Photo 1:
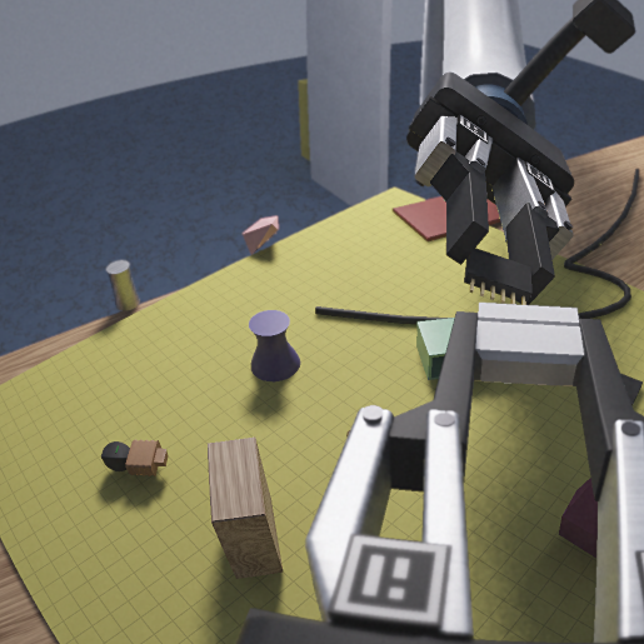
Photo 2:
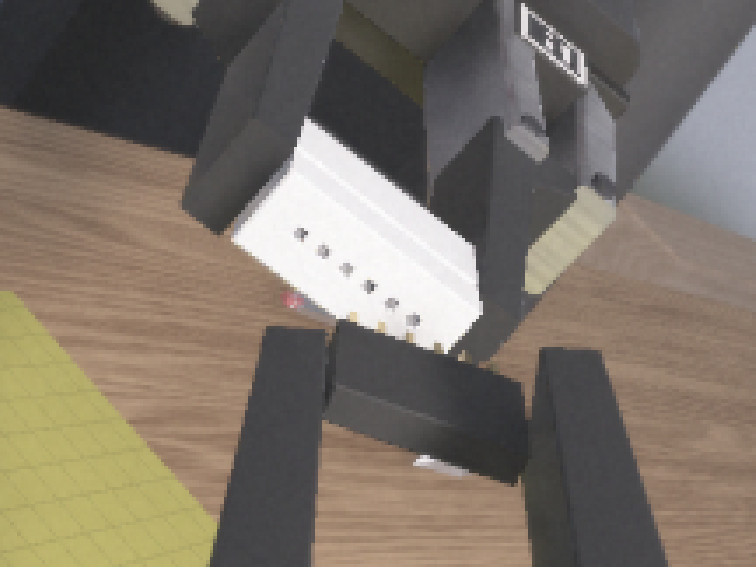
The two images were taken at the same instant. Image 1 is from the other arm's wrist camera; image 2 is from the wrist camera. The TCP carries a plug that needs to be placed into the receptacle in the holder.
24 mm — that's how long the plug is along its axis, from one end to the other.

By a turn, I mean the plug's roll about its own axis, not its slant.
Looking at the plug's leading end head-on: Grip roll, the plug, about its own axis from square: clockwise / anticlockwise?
Anticlockwise
